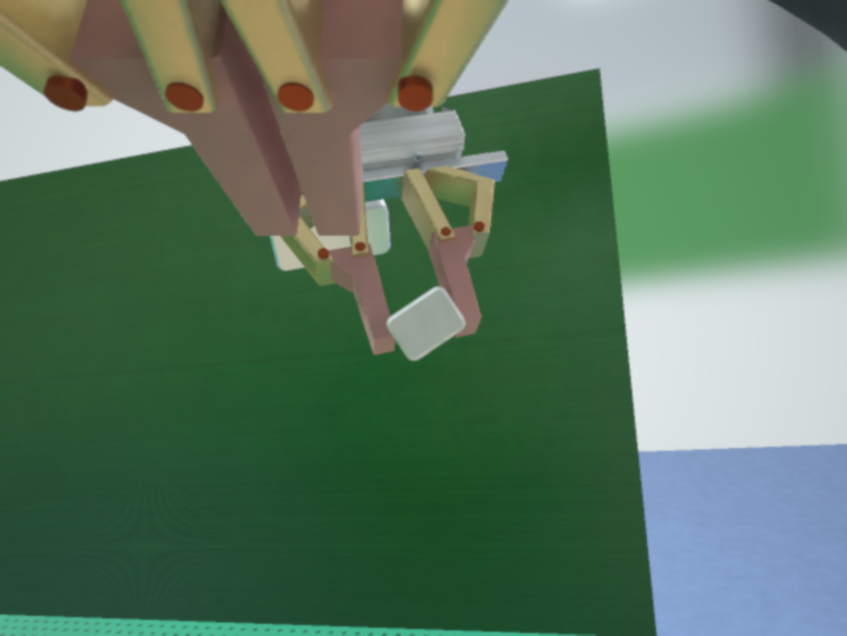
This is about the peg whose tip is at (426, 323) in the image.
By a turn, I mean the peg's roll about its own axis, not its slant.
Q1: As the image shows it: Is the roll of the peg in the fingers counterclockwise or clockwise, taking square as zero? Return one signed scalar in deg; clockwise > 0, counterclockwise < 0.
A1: -22
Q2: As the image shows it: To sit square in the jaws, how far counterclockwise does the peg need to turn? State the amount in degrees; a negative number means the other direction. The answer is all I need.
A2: -22
